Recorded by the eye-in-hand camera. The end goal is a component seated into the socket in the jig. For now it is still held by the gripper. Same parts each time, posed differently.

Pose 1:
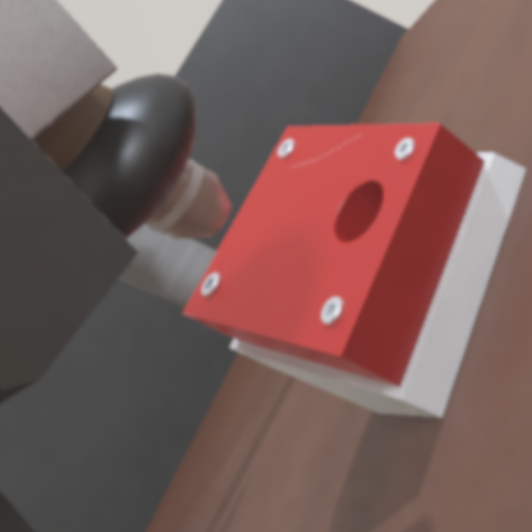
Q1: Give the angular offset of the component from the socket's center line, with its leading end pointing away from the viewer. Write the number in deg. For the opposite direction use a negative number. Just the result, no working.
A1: -2.1

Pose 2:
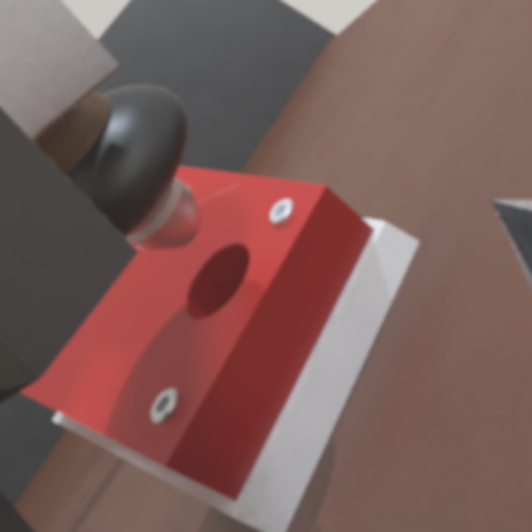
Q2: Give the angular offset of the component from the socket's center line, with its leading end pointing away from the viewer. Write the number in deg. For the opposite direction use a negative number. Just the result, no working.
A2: 1.5

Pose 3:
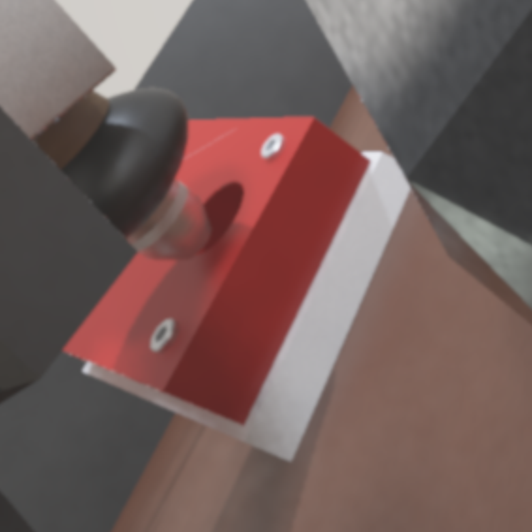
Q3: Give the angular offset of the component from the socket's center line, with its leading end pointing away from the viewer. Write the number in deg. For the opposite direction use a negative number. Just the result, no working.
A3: -1.6

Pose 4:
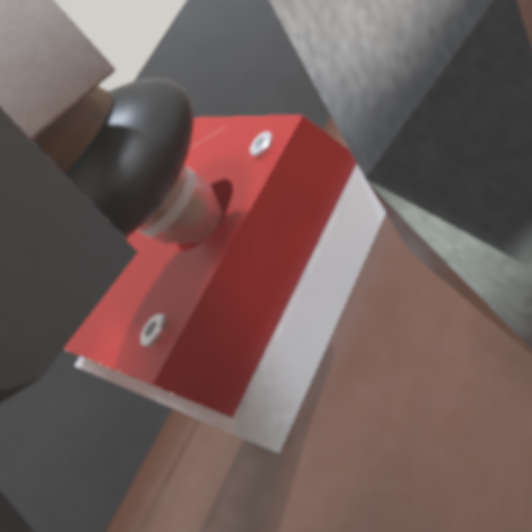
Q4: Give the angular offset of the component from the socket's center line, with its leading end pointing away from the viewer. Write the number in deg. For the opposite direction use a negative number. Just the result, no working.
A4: 0.0

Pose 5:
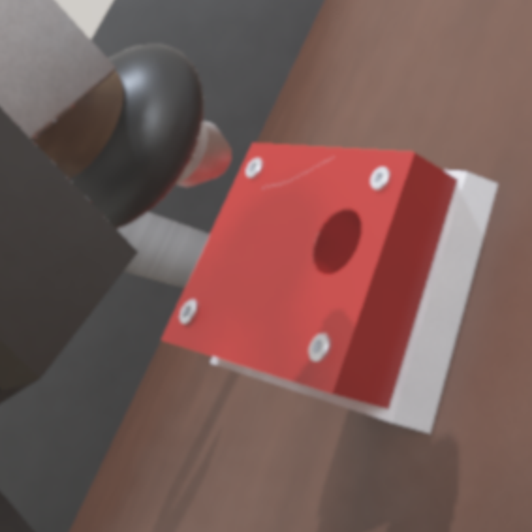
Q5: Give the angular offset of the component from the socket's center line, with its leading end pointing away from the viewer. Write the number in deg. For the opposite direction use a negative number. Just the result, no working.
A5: 7.7

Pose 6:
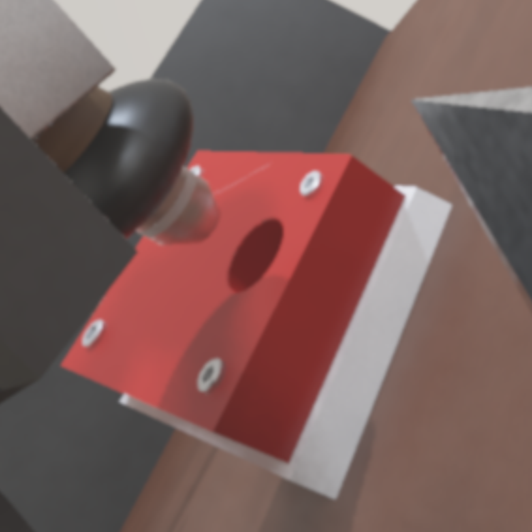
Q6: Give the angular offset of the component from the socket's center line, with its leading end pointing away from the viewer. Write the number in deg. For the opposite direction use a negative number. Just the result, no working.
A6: 0.0

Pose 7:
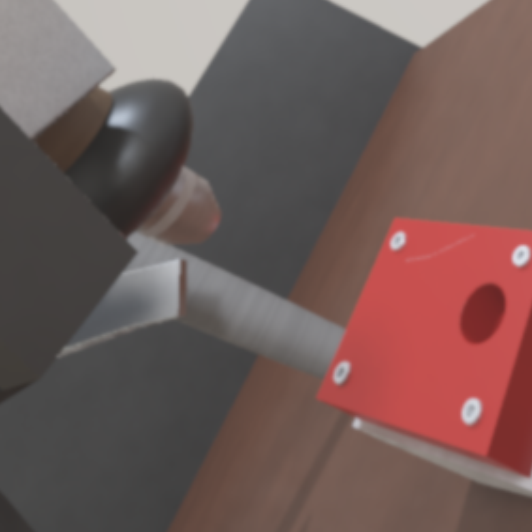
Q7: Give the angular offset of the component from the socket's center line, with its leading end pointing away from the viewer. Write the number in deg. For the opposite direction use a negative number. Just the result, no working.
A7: 0.0

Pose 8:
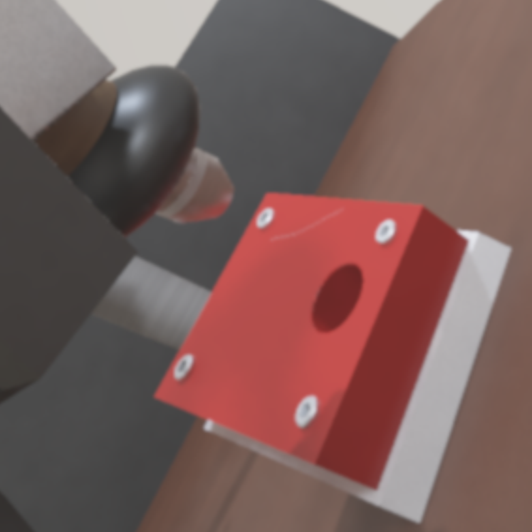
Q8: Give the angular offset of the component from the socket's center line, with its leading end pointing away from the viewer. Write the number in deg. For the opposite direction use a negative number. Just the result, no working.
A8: 2.3
